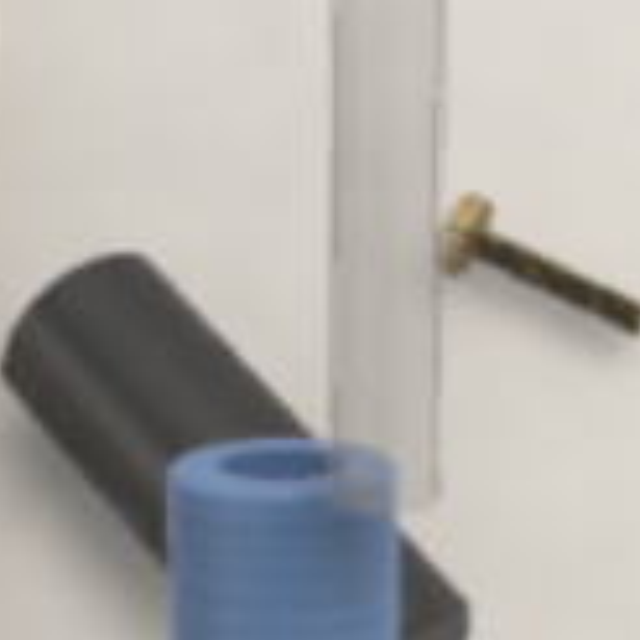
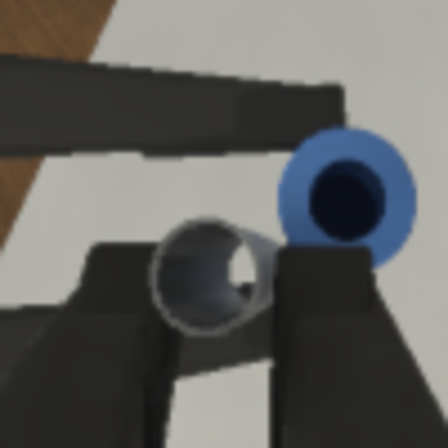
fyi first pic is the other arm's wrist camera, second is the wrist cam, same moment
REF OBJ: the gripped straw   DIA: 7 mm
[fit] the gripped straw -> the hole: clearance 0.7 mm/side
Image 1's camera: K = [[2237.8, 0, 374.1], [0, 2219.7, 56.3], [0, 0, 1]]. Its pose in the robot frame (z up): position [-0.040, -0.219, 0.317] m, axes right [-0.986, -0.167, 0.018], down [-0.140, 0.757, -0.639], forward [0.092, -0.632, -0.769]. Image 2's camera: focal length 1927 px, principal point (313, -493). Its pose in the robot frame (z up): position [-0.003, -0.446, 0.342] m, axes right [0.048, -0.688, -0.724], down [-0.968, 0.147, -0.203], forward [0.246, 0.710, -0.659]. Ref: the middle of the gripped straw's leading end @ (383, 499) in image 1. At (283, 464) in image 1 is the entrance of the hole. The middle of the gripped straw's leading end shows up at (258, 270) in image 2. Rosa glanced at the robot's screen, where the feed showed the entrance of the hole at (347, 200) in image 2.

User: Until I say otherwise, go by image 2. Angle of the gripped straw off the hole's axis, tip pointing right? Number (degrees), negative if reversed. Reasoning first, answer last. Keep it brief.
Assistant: Tip at (258, 270)
50 mm back along its center line: (236, 273)
If it were straight, that would be at (244, 264)
The difference has a component of 8.2 px left
At about 12.19 px/mm, that's 8.2 / 12.19 = 0.7 mm
Its back end leans asin(0.7 / 50) = 1° that way, so its tip points right
=> 1
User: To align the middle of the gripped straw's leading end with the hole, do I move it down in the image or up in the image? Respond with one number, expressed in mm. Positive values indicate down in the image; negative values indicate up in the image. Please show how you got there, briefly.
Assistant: Tip at (258, 270), hole at (347, 200)
Gap along the axis ≈ 0.2 mm
Pushed straight in, it lands at (258, 270)
Its miss has a component of 70.6 px down in the image
Scale that way ≈ 9.99 px/mm
Offset = 70.6 / 9.99 = 7.1 mm
=> -7.1
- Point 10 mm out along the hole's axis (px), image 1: (282, 313)
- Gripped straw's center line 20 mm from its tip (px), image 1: (386, 176)
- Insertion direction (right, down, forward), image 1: [0.00, 1.00, 0.06]
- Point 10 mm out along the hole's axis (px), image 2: (349, 195)
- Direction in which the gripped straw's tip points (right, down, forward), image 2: [0.01, 0.37, 0.93]
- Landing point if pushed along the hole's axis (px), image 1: (383, 502)
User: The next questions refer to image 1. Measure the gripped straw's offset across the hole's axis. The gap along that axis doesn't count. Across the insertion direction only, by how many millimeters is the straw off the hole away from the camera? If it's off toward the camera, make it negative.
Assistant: -10.0 mm
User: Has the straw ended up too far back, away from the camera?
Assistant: No
